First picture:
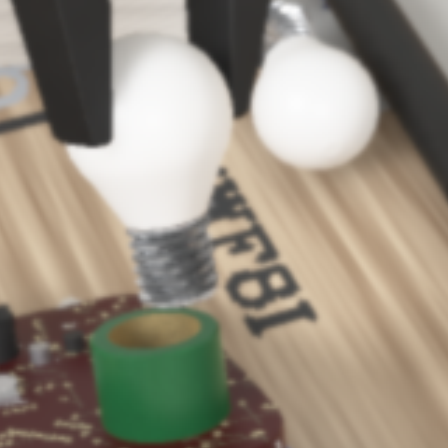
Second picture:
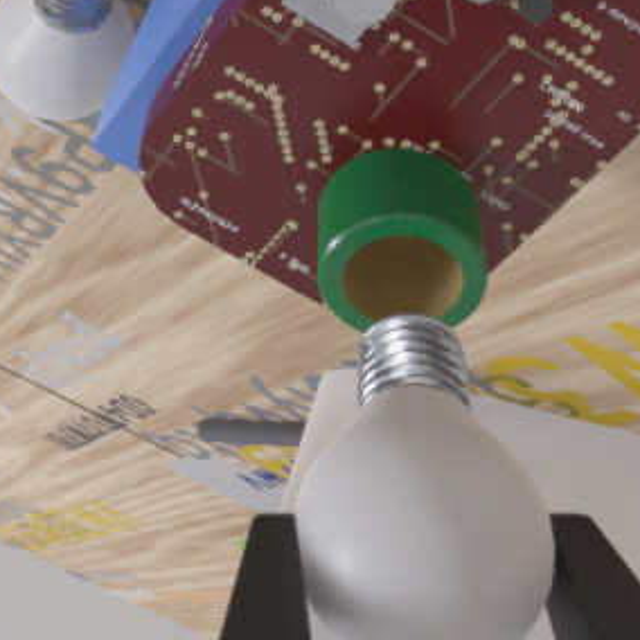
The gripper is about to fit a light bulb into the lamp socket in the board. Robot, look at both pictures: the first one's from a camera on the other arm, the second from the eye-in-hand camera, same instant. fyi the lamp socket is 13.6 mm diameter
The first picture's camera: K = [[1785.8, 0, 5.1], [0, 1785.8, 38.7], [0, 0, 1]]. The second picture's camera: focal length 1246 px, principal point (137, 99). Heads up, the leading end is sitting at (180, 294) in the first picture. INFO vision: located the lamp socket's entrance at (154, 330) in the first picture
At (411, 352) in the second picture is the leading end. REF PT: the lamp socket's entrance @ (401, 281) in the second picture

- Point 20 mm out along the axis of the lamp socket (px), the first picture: (135, 199)
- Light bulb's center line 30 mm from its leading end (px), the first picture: (141, 92)
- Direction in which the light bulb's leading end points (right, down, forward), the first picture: [0.20, 0.96, 0.17]
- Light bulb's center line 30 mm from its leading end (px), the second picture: (421, 571)
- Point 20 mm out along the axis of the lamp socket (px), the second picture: (410, 413)
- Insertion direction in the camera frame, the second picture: [0.13, -0.54, 0.83]
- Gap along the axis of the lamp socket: 6.0 mm
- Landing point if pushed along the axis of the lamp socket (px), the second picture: (408, 315)
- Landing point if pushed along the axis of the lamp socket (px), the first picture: (185, 333)
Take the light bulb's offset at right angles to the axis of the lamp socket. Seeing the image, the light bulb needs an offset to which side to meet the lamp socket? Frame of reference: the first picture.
The left
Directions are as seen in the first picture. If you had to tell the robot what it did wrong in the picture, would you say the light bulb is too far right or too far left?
I'd say it's too far right.
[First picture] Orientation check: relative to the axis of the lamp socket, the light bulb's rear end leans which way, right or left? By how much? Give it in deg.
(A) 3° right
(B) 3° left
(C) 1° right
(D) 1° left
B
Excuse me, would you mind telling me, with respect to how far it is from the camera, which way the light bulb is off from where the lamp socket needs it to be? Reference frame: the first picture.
Too near the camera
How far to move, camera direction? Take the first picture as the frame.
2.7 mm away from the camera.
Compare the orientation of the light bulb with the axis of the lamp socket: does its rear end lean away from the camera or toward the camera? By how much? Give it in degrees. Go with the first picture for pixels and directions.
Away, 1°
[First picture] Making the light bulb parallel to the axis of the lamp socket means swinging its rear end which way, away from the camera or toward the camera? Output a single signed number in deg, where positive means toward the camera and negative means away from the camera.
1
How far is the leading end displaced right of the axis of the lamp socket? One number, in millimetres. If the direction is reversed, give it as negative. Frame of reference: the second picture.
0.5
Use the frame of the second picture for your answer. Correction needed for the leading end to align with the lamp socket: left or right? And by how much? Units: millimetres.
Left, 0.5 mm
